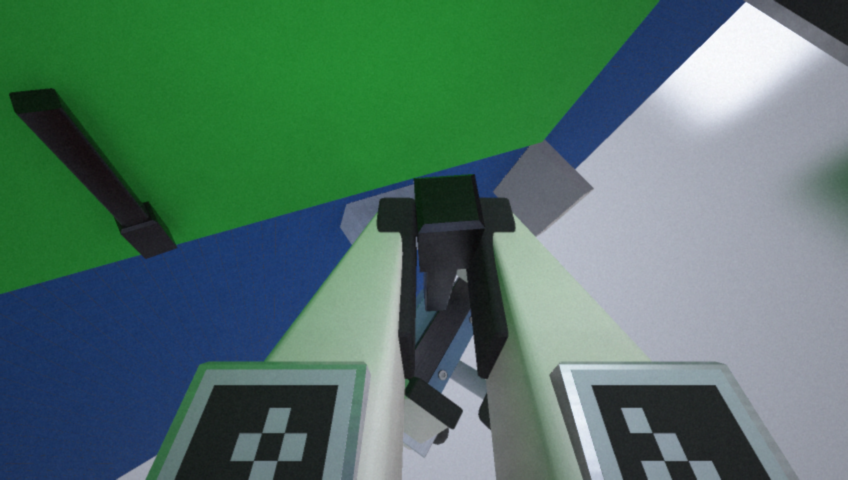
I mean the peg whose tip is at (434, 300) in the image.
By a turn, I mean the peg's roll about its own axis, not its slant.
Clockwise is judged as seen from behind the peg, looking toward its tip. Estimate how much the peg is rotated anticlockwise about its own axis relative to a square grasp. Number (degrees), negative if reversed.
5

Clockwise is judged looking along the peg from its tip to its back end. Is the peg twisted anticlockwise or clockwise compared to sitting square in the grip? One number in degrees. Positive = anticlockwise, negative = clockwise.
-5
